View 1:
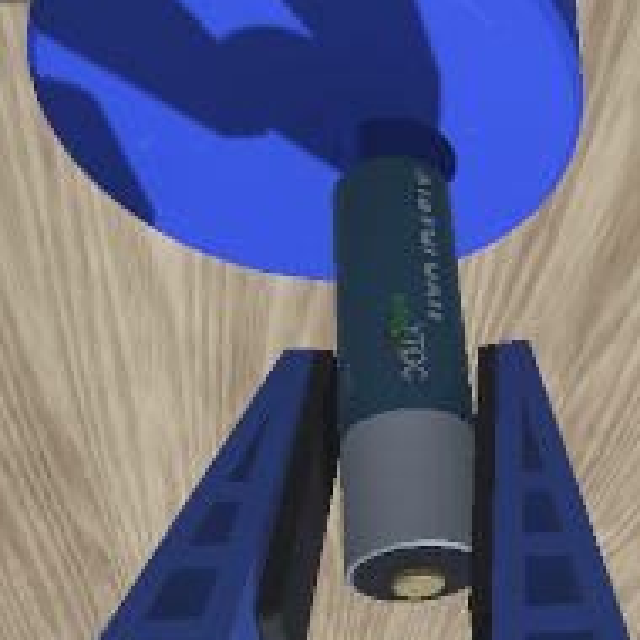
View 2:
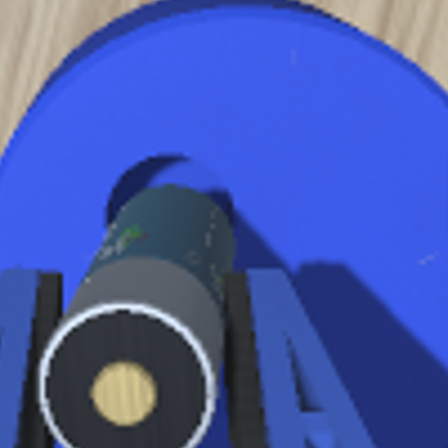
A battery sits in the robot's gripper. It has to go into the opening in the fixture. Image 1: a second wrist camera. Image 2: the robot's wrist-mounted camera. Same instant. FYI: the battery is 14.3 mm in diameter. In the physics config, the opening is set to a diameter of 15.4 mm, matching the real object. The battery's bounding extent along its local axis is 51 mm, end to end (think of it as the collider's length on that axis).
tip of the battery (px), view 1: [391, 195]
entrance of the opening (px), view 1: [396, 161]
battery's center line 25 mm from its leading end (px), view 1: [403, 364]
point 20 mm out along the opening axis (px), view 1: [389, 286]
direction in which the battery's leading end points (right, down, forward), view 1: [-0.12, -0.83, 0.54]
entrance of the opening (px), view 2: [170, 218]
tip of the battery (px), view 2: [172, 245]
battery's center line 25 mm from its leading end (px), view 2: [153, 304]
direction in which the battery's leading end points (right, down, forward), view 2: [0.13, -0.09, 0.99]
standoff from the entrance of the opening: 7.2 mm
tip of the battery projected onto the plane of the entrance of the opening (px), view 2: [170, 231]
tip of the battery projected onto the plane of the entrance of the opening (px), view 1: [394, 153]
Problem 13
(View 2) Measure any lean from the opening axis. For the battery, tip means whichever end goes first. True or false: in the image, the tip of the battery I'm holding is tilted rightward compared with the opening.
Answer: True
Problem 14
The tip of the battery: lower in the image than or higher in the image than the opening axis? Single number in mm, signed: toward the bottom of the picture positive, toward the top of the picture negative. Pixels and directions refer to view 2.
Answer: 1.6
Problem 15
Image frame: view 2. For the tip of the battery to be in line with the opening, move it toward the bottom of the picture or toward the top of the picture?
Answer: up
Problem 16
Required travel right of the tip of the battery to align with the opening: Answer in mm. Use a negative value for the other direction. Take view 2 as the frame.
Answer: -0.1
